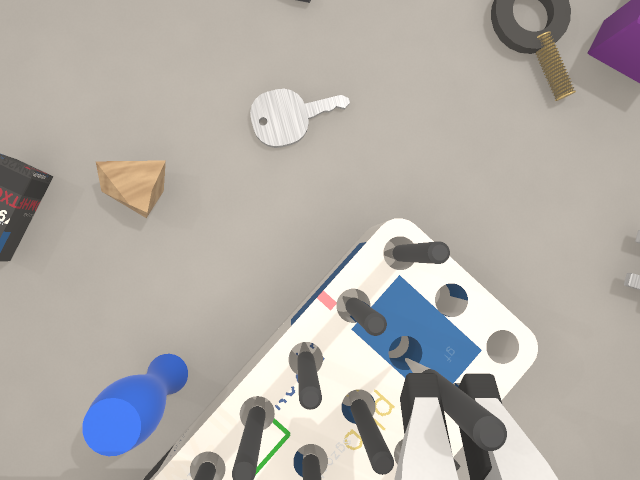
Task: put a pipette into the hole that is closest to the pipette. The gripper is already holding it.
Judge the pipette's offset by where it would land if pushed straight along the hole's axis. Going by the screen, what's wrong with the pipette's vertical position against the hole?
It's low
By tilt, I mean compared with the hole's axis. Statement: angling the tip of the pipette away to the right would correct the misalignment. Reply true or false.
false
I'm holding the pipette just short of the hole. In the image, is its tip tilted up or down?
Down
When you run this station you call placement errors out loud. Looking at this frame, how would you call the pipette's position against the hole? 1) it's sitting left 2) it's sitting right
1
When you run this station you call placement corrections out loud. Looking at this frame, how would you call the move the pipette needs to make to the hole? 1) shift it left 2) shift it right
2
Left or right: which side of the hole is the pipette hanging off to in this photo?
left
